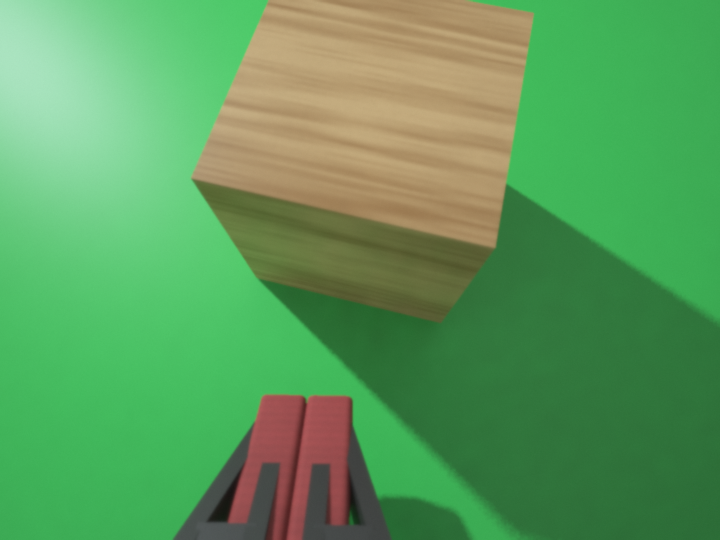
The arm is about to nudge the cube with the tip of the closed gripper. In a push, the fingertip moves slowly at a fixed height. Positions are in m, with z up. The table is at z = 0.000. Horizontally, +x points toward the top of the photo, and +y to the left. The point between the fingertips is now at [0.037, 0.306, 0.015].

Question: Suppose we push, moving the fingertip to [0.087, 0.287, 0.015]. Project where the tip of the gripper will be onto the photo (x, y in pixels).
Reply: [398, 185]

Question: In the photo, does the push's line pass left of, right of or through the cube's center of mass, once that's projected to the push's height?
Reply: Right of it

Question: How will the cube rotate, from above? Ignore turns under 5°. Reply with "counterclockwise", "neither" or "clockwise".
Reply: counterclockwise

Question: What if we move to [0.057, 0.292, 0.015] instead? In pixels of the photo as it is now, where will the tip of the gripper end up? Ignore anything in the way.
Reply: [380, 313]
